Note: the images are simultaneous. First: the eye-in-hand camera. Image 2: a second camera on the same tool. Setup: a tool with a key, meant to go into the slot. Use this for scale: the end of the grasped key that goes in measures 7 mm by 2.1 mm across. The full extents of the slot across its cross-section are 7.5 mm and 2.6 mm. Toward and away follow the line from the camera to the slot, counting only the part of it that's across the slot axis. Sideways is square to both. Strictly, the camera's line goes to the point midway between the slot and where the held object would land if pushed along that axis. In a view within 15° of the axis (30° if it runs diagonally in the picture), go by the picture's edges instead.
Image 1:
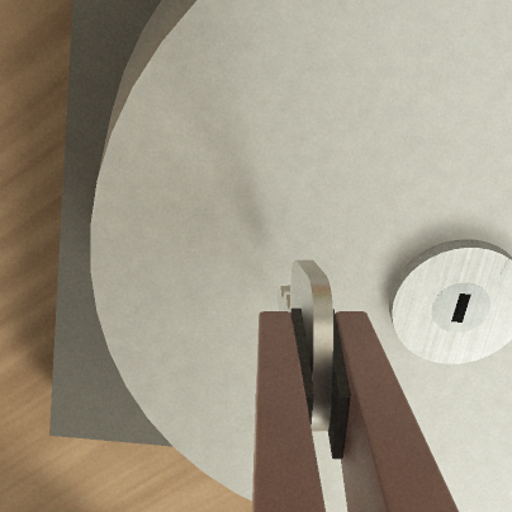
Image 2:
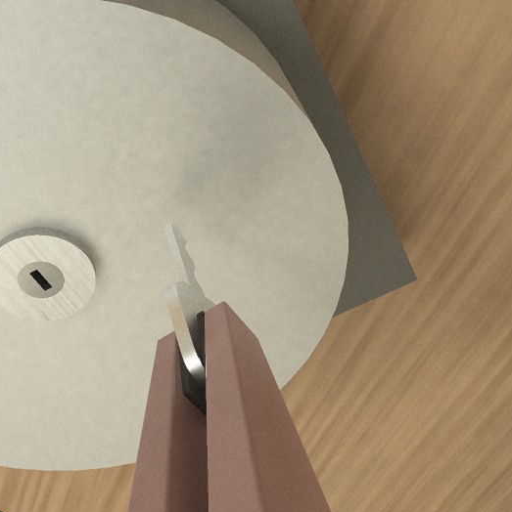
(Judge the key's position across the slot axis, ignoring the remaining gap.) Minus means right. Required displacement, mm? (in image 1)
-35.5 mm
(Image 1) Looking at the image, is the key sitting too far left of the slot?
Yes
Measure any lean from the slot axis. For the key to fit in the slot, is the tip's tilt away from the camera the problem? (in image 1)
Yes
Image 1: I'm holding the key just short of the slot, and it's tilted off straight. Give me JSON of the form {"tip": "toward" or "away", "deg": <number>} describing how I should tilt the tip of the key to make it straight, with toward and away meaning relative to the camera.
{"tip": "toward", "deg": 16}
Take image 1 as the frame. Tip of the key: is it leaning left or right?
Left.
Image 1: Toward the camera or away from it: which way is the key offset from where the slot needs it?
Toward
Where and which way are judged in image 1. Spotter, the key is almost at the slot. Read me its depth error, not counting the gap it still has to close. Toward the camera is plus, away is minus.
+19.4 mm
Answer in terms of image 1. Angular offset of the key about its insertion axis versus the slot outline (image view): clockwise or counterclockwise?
counterclockwise
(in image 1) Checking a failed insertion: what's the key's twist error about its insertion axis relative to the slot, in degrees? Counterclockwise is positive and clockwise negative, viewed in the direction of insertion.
7°
